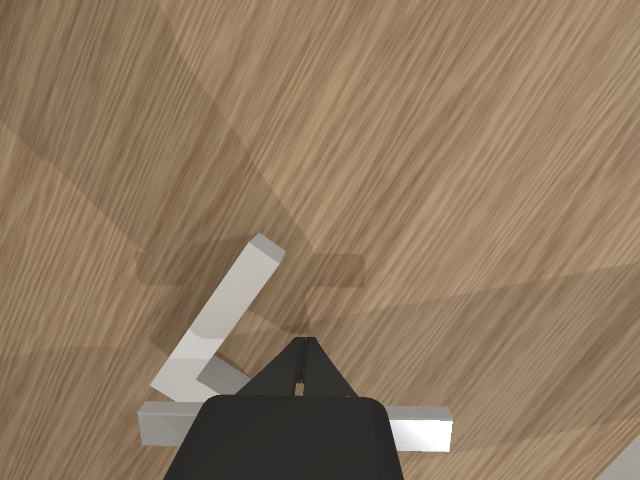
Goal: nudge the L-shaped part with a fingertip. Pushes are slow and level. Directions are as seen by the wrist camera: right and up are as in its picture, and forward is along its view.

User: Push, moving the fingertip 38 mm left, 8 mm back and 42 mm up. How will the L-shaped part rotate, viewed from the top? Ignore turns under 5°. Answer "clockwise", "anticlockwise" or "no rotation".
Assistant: anticlockwise
